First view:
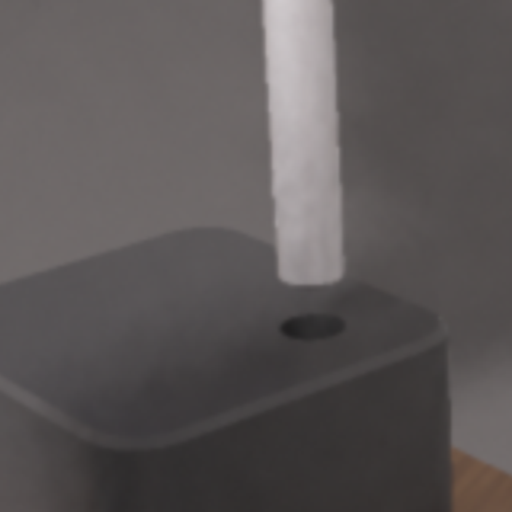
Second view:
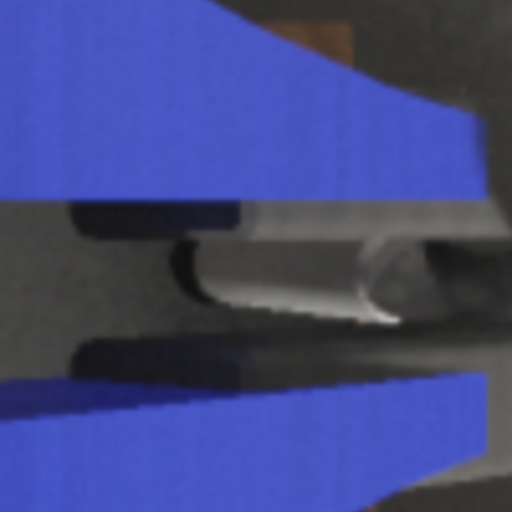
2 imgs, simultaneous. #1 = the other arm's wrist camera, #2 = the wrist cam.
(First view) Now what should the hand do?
It's lined up and straight, so slide it straight in.
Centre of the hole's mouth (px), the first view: [312, 326]
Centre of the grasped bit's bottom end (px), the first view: [311, 279]
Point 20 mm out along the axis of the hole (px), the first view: [302, 119]
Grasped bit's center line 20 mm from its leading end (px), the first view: [300, 68]
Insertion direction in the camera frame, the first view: [0.04, 0.94, 0.35]
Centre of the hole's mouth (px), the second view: [215, 261]
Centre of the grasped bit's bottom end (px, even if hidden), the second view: [236, 261]
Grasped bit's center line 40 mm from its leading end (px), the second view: [457, 276]
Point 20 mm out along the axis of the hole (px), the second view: [308, 268]
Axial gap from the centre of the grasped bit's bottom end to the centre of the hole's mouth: 5 mm
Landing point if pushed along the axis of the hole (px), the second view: [216, 260]
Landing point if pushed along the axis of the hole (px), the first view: [314, 326]
